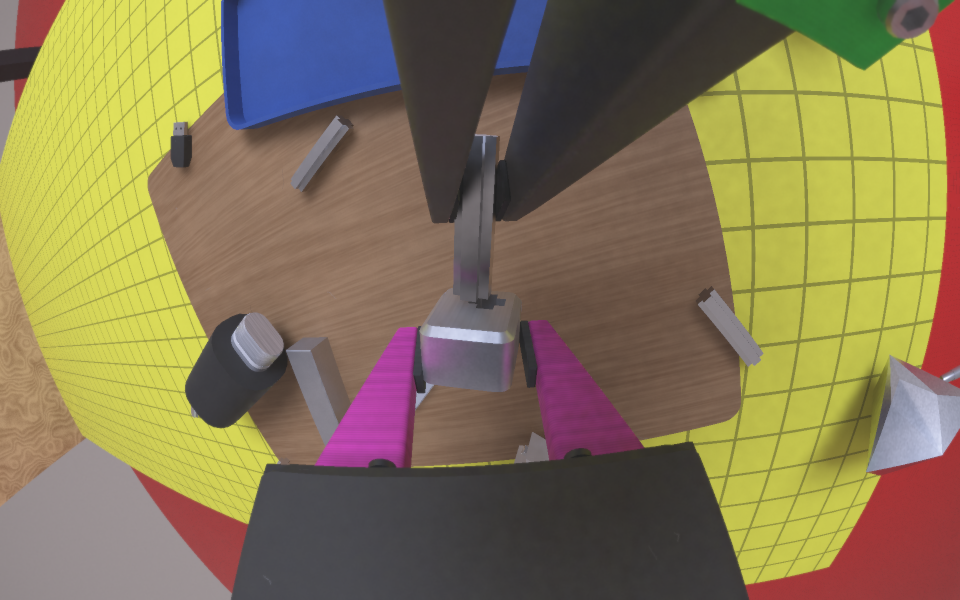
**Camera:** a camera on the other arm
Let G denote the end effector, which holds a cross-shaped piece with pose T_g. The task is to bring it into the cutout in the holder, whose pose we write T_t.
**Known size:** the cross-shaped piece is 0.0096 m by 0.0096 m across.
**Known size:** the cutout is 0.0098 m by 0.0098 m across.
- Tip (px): x=472, y=293
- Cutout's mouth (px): x=487, y=301
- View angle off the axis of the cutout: 66 degrees
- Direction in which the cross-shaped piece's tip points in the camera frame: [-0.03, 0.89, 0.45]
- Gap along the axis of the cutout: 1.8 mm
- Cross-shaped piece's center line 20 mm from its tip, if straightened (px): x=472, y=221
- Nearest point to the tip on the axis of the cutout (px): x=487, y=295
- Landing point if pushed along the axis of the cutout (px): x=472, y=299
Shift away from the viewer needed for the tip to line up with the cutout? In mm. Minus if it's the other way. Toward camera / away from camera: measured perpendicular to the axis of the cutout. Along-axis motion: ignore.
-0.8
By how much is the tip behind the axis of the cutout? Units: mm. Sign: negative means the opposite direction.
0.8
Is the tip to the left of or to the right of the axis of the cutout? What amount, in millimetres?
4.1 mm left
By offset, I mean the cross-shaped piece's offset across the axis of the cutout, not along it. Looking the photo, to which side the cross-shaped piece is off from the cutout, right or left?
Left
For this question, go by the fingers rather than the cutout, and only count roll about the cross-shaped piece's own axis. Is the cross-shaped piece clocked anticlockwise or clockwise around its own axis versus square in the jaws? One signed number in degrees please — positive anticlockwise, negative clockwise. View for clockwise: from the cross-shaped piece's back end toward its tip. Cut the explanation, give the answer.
-22
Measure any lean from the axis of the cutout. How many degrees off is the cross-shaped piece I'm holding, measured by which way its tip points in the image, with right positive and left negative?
-2°
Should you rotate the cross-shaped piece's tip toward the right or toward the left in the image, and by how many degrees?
Toward the right, 2°
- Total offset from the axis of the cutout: 4.2 mm
